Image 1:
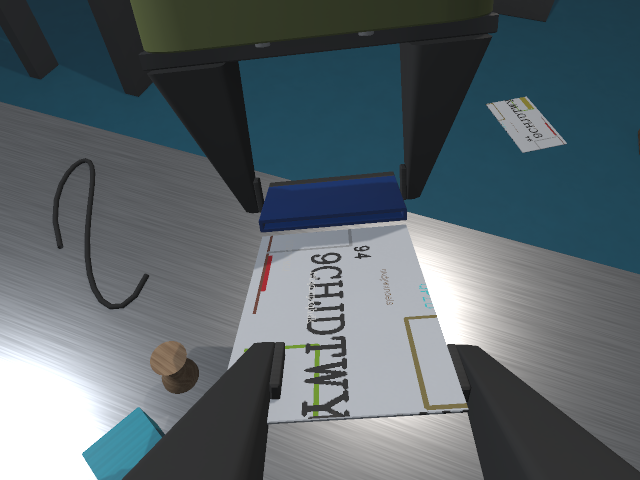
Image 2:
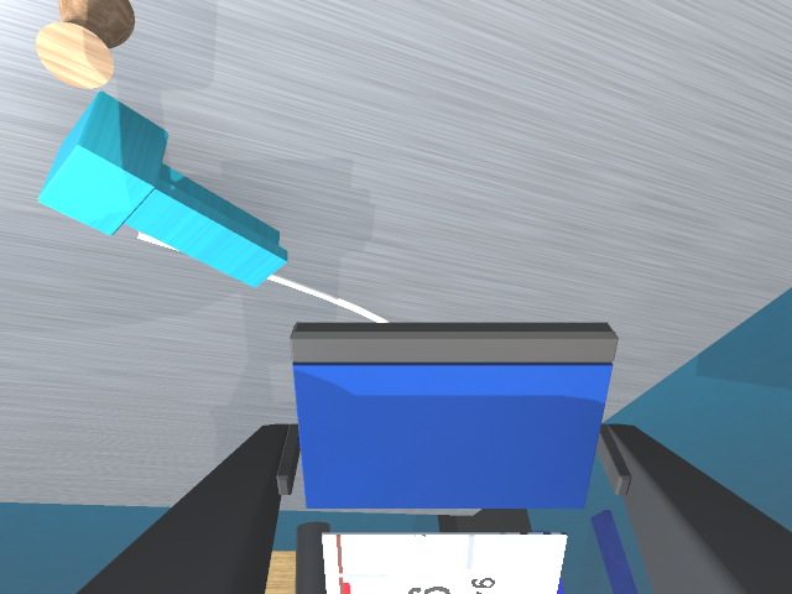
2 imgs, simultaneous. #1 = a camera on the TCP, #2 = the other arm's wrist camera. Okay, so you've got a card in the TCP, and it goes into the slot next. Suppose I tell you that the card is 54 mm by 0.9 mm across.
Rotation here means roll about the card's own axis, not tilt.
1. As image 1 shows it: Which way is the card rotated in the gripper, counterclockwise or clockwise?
Counterclockwise
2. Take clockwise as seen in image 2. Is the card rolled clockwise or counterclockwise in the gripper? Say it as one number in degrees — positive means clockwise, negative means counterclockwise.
6.2
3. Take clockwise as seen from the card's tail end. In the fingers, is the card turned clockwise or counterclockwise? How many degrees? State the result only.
Counterclockwise, 6.2°
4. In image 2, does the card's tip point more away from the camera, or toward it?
Toward
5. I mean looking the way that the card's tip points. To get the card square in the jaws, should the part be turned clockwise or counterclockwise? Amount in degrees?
Clockwise, 6.2°
